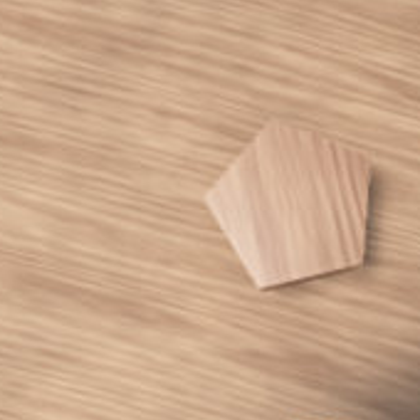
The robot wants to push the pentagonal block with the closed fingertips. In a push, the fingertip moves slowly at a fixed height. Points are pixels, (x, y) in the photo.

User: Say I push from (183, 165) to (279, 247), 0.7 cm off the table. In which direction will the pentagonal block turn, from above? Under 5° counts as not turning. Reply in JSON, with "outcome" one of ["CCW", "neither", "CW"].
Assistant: {"outcome": "CCW"}
